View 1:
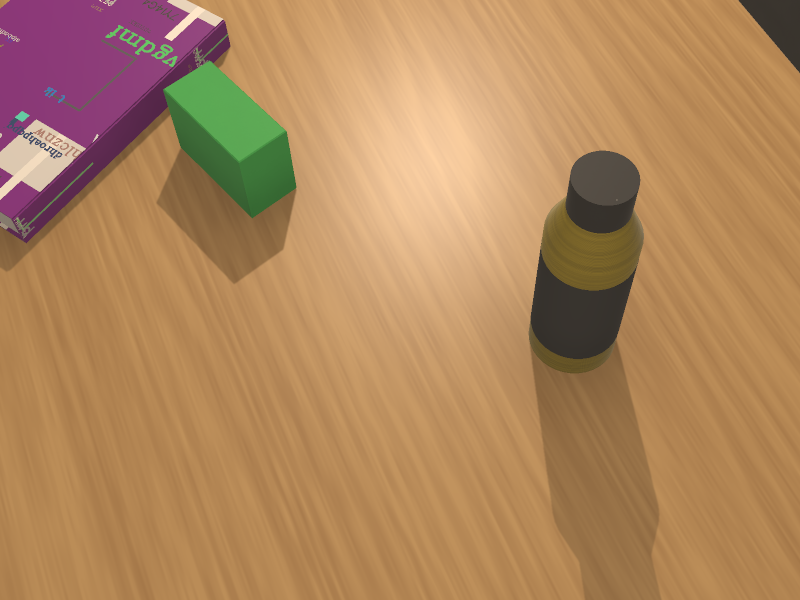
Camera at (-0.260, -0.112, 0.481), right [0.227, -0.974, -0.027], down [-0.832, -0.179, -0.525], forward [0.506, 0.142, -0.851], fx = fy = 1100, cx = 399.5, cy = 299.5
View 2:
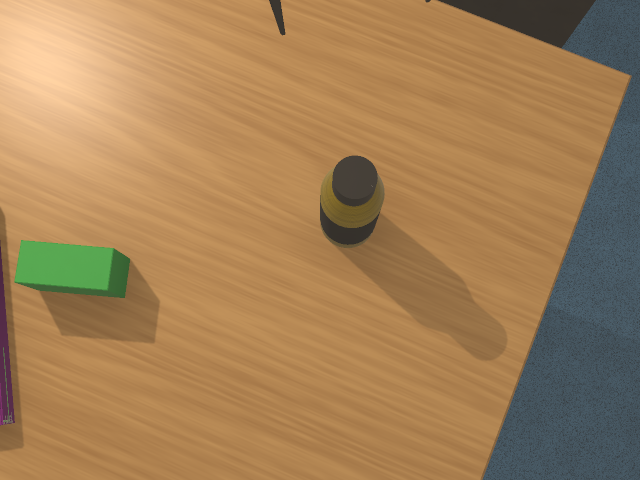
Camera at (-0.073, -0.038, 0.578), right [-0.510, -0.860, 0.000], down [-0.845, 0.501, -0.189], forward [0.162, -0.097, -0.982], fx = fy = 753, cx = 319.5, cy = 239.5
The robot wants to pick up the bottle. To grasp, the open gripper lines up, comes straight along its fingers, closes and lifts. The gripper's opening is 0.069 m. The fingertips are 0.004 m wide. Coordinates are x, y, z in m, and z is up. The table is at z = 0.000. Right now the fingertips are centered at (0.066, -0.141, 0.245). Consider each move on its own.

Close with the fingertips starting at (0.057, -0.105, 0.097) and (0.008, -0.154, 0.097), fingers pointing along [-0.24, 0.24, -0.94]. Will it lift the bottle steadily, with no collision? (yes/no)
no

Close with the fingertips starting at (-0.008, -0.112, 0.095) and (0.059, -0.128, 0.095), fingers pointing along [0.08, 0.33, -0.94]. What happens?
It's held firmly, and lifts cleanly.

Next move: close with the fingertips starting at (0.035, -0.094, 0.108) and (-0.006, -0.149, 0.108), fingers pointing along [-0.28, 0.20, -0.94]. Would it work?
Yes.

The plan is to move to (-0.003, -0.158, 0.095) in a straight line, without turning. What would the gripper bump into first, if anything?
The bottle

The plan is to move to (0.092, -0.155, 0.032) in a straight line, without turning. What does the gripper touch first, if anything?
Nothing

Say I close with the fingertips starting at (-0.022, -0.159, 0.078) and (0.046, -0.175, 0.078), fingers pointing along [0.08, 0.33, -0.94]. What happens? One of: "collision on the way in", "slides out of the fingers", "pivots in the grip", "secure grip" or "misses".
misses

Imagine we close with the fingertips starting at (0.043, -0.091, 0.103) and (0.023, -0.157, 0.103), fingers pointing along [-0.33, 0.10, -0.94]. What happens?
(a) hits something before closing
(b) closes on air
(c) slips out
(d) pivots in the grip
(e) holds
c

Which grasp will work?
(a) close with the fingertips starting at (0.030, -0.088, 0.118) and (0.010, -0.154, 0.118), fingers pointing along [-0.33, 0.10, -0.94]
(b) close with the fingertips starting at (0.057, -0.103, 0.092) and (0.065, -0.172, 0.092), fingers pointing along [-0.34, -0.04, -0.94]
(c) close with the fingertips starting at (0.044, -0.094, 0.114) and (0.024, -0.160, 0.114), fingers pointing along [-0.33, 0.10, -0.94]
(a)

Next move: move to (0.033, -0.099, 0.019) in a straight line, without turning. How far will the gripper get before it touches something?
About 0.177 m

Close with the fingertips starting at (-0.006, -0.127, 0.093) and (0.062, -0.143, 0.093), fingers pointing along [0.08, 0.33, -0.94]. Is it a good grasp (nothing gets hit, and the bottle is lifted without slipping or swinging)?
No
